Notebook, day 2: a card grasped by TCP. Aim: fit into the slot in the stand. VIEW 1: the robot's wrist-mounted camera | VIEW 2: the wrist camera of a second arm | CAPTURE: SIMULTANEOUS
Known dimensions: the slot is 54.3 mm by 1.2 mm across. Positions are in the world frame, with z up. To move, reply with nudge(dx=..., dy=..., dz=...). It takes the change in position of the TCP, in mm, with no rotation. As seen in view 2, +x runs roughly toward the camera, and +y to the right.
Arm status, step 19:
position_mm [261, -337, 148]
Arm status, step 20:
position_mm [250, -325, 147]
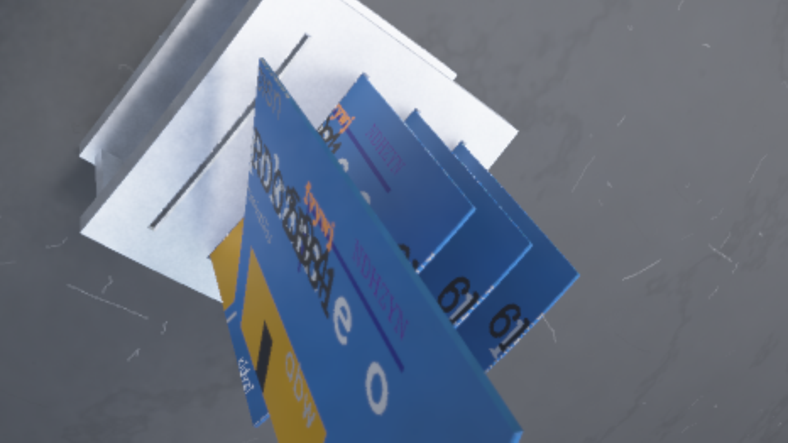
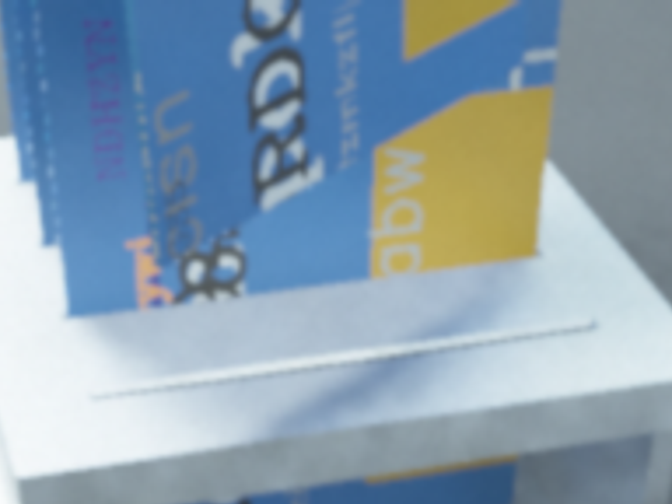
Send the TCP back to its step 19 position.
nudge(dx=11, dy=-12, dz=1)
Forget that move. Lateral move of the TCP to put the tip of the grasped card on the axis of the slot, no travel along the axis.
nudge(dx=0, dy=0, dz=0)
